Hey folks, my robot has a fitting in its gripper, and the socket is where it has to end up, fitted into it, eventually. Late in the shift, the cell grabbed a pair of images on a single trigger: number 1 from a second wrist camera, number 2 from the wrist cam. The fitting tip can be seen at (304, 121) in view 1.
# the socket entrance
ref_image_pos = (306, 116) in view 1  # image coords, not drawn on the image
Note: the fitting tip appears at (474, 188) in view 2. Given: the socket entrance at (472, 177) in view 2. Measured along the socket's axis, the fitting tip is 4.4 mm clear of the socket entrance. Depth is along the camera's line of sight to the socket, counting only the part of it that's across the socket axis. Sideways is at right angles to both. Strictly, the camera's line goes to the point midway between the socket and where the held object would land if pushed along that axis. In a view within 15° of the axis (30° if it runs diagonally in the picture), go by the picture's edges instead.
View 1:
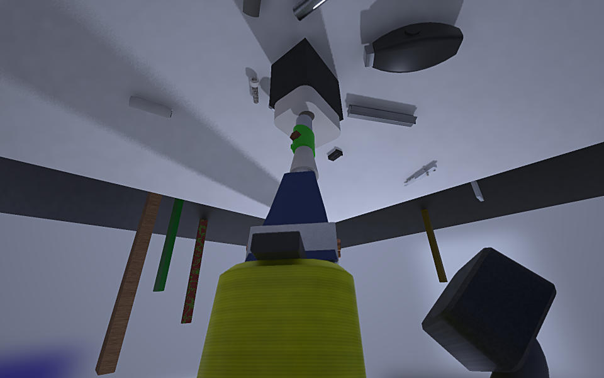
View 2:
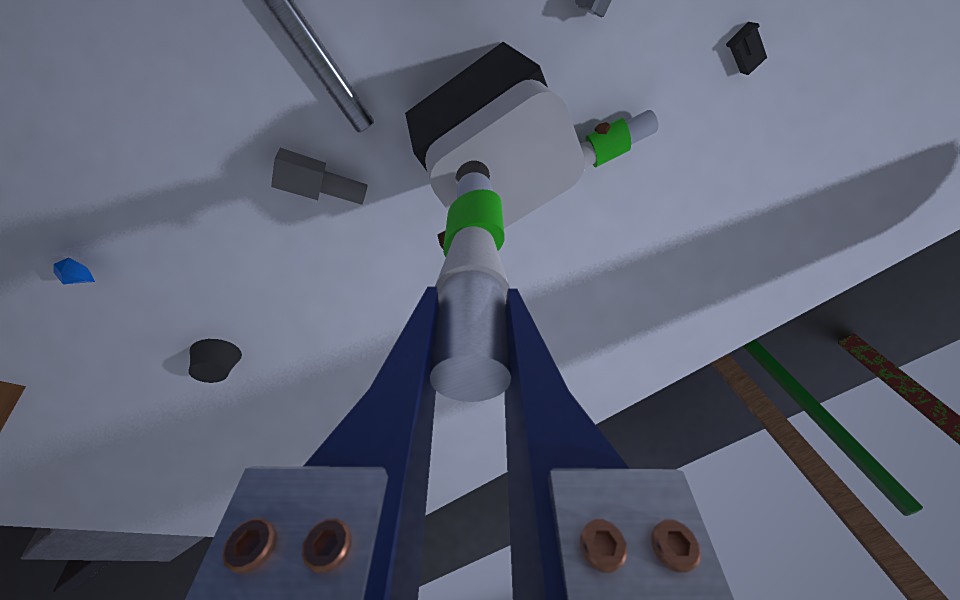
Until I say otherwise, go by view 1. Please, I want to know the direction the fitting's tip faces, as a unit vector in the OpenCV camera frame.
[0.00, -0.79, 0.61]
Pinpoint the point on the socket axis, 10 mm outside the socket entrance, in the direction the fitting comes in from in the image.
(306, 126)
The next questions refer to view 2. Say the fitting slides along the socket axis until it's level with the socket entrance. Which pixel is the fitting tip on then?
(472, 183)
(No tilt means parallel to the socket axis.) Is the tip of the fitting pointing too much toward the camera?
No
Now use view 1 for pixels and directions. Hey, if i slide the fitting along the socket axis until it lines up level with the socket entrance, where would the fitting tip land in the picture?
(303, 116)
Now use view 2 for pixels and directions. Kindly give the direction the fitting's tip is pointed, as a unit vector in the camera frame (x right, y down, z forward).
[-0.01, -0.68, 0.73]
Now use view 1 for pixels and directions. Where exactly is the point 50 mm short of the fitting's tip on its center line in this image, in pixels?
(303, 165)
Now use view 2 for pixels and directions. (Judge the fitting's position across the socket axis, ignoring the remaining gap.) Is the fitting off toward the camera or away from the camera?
away from the camera
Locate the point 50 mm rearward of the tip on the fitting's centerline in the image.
(472, 272)
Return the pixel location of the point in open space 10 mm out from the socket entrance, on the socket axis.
(478, 189)
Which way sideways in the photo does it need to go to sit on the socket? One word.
right
